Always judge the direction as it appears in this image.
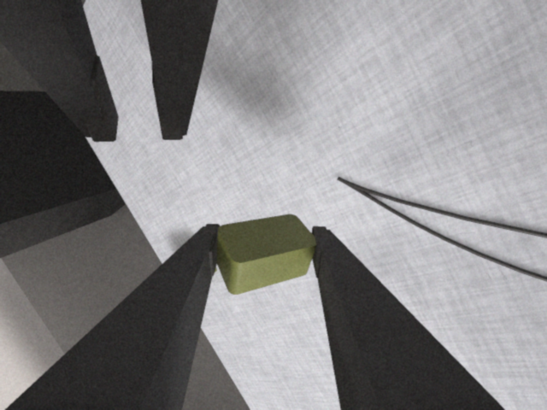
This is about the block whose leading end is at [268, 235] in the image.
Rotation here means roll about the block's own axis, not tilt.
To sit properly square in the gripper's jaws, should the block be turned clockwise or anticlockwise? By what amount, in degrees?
25.8° clockwise
